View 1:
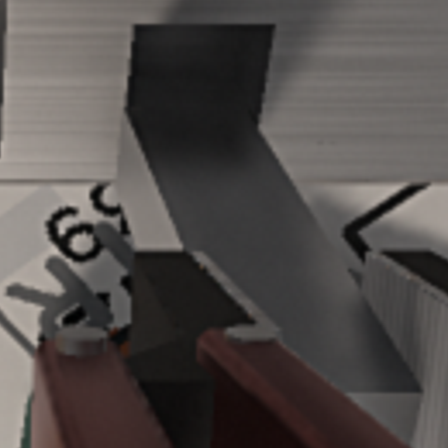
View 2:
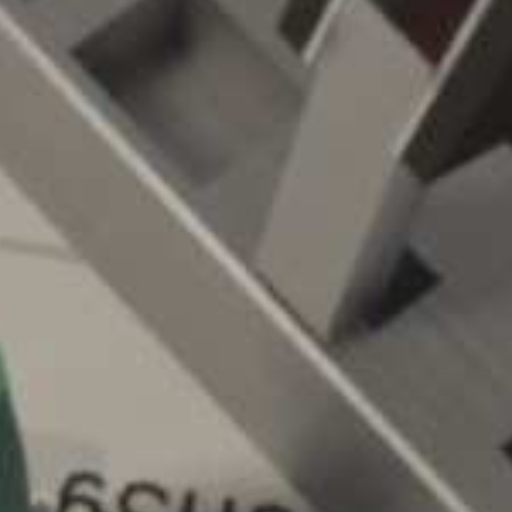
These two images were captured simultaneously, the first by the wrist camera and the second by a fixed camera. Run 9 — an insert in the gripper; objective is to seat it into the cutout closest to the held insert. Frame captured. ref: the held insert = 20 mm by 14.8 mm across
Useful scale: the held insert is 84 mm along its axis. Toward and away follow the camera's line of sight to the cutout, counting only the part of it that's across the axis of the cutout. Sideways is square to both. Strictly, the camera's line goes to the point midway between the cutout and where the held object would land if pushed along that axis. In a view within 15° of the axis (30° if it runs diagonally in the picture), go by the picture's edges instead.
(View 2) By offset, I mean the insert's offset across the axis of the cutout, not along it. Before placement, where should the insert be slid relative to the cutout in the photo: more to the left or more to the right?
It should be slid more to the right.
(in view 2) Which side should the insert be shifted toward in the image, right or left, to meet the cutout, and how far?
Right, 8 mm
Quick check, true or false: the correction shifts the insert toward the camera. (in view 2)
False
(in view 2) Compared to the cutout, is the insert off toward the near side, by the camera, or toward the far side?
Toward the near side, 8 mm.
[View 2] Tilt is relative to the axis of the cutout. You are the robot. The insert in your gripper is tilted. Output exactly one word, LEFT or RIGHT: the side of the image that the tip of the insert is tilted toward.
LEFT
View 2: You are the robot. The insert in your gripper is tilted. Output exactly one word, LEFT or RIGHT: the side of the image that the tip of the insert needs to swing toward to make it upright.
RIGHT
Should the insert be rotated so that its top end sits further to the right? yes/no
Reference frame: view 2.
no
